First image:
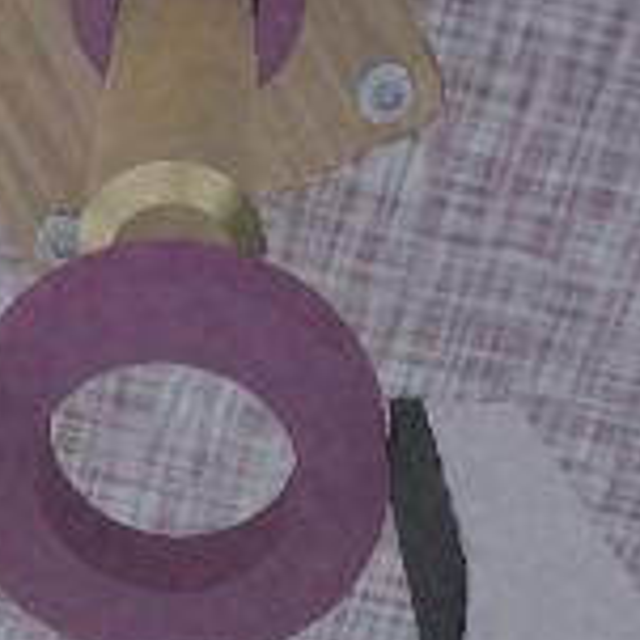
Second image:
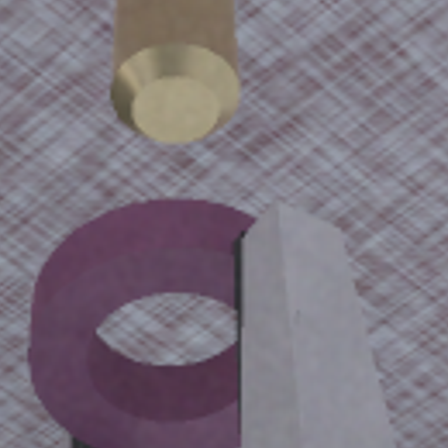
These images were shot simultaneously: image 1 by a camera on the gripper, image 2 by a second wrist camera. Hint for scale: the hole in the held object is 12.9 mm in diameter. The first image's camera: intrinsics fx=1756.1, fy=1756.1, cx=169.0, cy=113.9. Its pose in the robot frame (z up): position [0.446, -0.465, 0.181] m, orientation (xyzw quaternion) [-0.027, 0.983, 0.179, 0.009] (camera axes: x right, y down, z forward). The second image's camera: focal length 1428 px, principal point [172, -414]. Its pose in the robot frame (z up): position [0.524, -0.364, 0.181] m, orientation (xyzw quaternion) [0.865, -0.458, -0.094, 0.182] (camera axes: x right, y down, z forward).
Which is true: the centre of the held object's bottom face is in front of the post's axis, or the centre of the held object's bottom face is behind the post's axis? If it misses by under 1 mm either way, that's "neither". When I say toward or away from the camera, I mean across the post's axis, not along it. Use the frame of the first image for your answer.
neither
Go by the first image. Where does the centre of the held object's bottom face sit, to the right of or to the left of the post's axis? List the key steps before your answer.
Leading end at [174, 428], post at [171, 261]
Gap along the axis ≈ 19.8 mm
Pushed straight on, it lands at [182, 262]
Its miss has a component of 11.3 px to the right
Scale that way ≈ 16.19 px/mm
Offset = 11.3 / 16.19 = 0.7 mm
Final answer: Right
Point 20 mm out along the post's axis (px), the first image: [161, 429]
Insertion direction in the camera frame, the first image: [0.03, -0.35, 0.94]
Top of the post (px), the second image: [175, 110]
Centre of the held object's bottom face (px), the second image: [171, 303]
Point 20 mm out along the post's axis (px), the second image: [177, 301]
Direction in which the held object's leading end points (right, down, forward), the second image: [-0.03, -0.36, 0.93]
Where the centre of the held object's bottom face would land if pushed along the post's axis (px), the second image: [170, 115]
